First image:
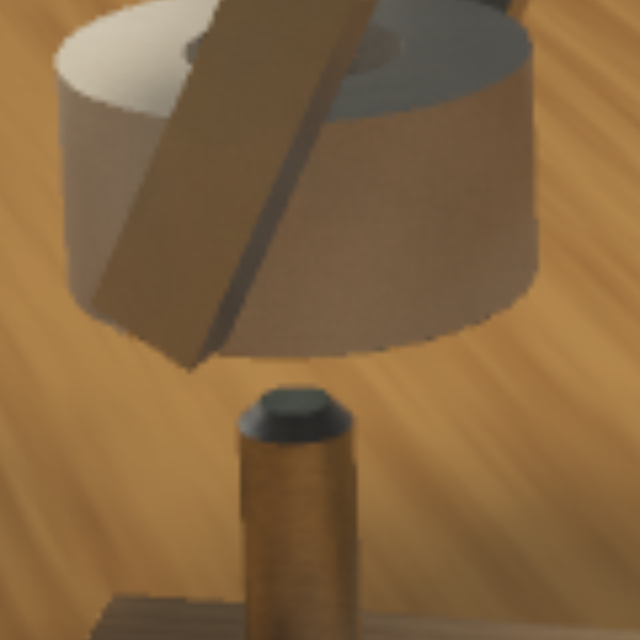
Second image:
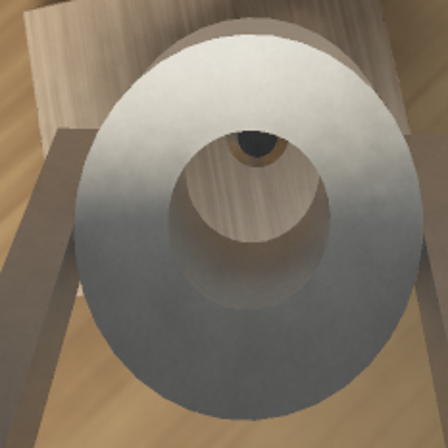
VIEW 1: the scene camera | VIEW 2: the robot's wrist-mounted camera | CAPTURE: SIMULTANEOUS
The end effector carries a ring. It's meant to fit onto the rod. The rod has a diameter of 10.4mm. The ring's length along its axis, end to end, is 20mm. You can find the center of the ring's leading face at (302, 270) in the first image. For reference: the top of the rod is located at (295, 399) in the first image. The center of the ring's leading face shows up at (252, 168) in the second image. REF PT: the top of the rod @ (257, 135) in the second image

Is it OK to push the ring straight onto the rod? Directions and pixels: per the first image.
Yes. It's lined up and straight, so push it straight on.
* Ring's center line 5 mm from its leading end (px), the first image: (300, 216)
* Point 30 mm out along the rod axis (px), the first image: (283, 73)
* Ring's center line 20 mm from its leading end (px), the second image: (249, 217)
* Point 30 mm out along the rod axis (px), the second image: (253, 198)
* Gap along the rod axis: 12.3 mm
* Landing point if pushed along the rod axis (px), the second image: (254, 145)
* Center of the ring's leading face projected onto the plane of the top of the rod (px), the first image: (307, 403)
